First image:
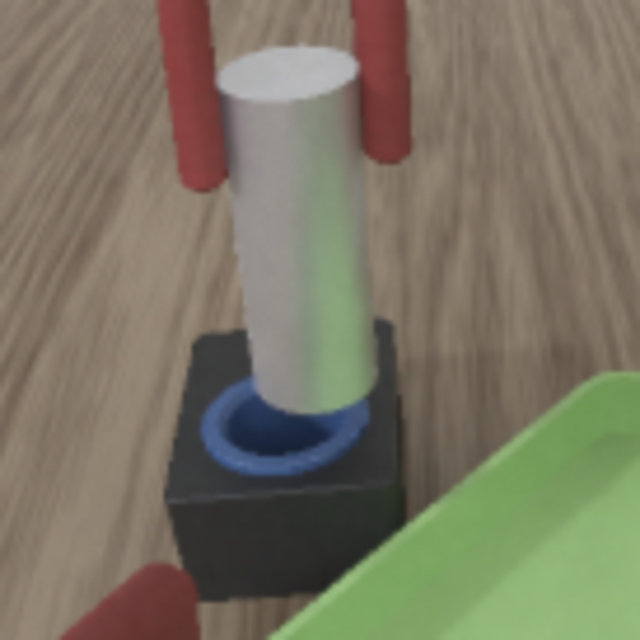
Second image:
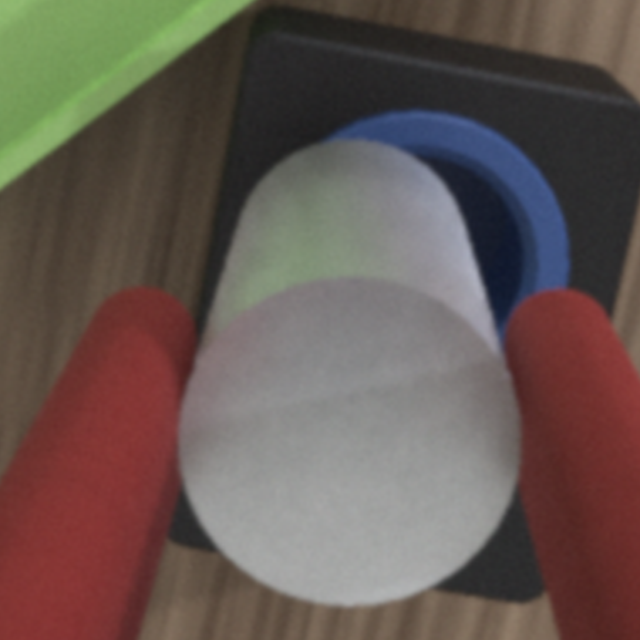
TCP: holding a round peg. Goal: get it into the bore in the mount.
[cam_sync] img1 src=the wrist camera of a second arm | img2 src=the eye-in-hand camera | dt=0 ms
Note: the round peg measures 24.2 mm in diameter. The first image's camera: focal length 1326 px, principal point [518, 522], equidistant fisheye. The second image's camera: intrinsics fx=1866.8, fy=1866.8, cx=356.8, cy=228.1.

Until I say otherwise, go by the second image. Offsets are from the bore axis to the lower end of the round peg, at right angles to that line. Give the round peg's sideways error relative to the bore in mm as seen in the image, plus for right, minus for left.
-7.3 mm
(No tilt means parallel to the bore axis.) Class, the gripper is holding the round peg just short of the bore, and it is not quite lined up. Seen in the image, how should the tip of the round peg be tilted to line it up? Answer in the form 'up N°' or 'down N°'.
up 2.1°
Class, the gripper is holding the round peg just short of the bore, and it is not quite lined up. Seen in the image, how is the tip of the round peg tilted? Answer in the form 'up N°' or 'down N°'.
down 2.1°
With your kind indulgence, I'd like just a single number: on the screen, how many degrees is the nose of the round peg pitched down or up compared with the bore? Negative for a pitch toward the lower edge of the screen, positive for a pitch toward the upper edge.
-2.1°
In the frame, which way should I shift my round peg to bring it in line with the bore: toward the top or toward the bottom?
bottom
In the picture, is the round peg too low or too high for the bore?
It's too high in the picture.
